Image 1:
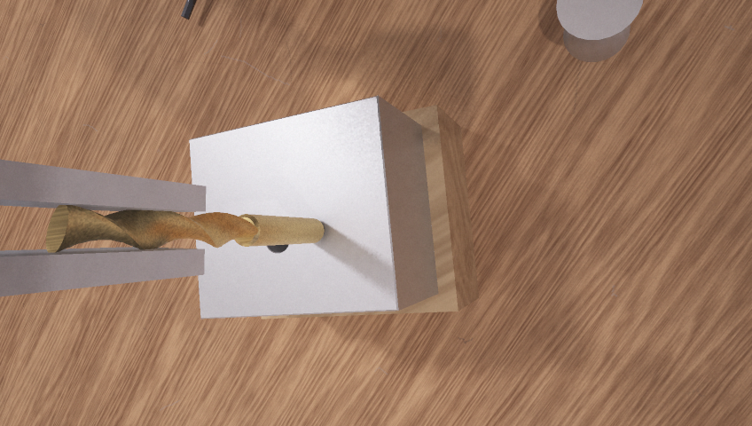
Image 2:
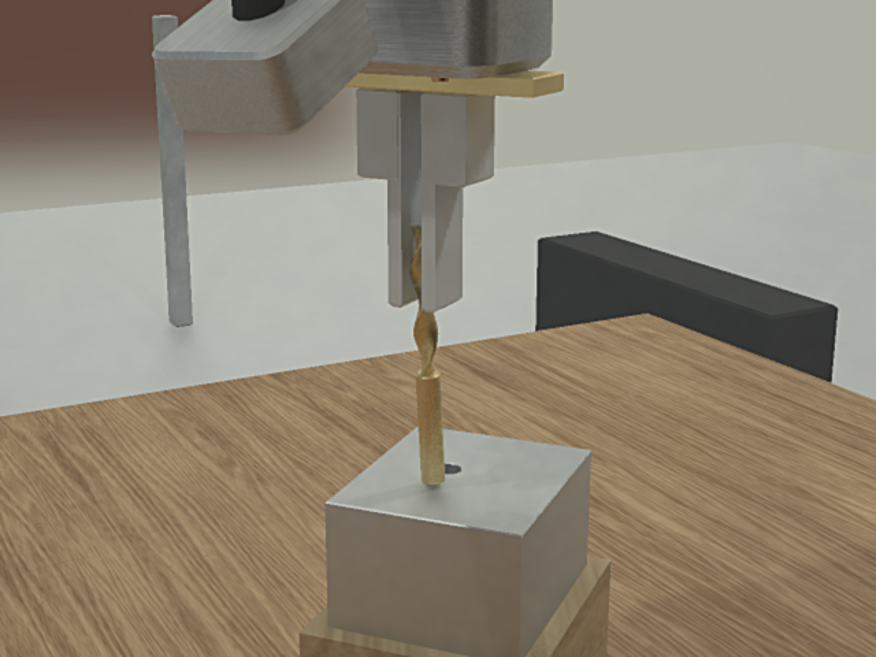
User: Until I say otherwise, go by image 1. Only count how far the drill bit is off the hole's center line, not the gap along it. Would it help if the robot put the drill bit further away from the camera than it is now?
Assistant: Yes

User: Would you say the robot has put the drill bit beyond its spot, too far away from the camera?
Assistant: No

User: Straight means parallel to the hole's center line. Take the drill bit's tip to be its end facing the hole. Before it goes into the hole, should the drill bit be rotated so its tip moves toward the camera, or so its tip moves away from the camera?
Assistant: It should be rotated so its tip moves toward the camera.

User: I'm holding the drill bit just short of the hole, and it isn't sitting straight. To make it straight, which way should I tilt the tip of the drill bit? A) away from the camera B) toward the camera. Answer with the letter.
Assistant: B

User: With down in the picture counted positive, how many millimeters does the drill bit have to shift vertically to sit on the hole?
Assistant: 2.6 mm

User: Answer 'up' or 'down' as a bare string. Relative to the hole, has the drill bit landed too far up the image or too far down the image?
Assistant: up

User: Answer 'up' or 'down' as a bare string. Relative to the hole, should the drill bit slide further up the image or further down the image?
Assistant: down
